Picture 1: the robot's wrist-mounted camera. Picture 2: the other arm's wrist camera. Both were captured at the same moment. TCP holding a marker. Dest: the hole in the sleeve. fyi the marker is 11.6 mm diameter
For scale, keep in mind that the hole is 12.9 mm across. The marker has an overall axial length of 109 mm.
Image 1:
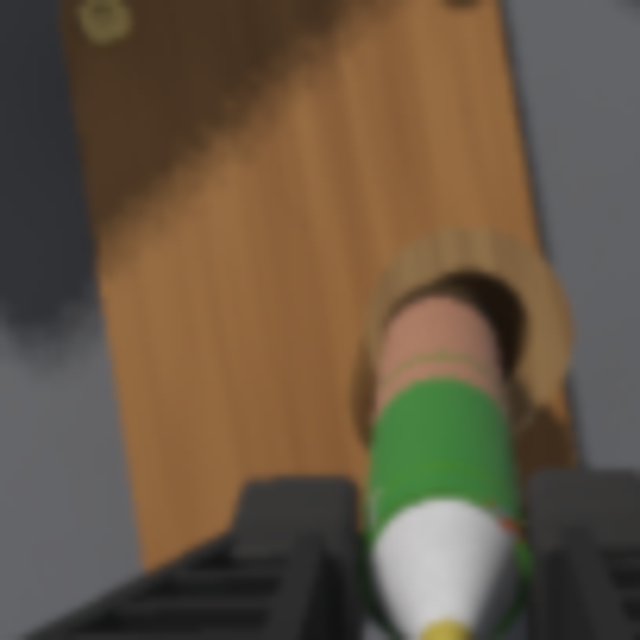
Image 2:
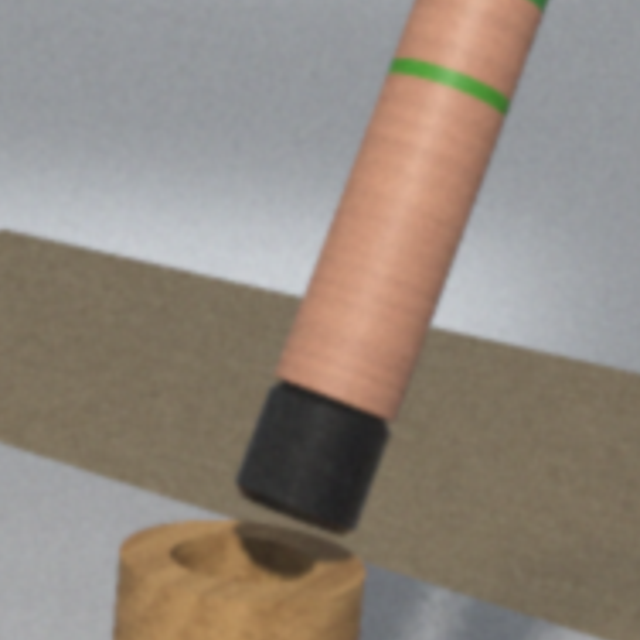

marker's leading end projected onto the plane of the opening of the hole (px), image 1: (435, 344)
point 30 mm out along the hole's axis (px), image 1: (500, 268)
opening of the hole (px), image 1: (470, 329)
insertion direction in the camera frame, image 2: [-0.08, 0.99, 0.08]
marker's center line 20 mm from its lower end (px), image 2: (369, 302)
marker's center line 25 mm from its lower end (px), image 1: (440, 385)
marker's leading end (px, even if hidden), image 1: (439, 336)
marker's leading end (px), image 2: (291, 516)
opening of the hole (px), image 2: (242, 558)
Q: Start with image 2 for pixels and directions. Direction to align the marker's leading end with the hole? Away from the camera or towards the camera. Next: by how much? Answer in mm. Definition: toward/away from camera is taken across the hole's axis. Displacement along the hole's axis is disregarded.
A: 1 mm away
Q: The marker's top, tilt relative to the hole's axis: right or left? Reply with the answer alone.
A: right
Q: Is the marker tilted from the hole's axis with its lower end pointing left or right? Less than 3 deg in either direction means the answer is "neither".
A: left
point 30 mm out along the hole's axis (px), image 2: (271, 224)
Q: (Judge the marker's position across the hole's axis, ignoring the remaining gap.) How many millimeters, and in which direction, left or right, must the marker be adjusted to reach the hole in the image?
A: 4 mm, left
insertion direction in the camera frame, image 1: [-0.08, 0.10, 0.99]
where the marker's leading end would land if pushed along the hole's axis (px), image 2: (286, 566)
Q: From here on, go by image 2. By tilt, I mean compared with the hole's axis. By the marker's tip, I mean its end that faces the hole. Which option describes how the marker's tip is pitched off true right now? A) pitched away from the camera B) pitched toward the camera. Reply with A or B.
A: B
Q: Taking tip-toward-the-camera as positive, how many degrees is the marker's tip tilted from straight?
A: 15 degrees
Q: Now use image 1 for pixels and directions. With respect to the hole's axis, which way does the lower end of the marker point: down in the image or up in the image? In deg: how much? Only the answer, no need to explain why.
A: 21 deg up
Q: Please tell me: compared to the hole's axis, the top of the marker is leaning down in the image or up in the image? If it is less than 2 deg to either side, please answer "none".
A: down
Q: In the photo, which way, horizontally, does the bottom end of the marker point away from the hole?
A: Right
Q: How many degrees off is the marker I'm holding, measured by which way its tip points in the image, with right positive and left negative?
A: 4°
